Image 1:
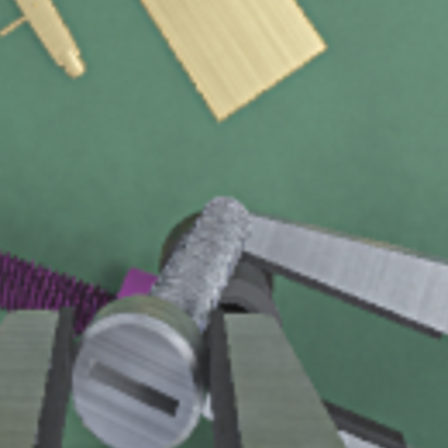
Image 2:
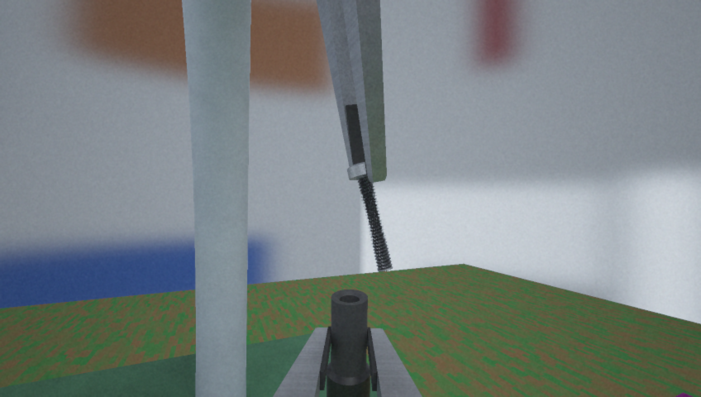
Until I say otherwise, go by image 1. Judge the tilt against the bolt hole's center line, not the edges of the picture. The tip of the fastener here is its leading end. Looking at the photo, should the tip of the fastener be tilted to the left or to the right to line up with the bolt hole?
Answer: To the left.
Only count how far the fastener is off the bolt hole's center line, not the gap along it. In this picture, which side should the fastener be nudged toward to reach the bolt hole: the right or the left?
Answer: It should be nudged toward the right.
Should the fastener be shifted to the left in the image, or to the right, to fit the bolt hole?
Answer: It should be shifted to the right.
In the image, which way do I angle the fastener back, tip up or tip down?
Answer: Tip down
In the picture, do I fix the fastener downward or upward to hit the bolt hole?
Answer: Fix it downward in the picture.
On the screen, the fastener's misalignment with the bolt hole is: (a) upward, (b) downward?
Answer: (a) upward
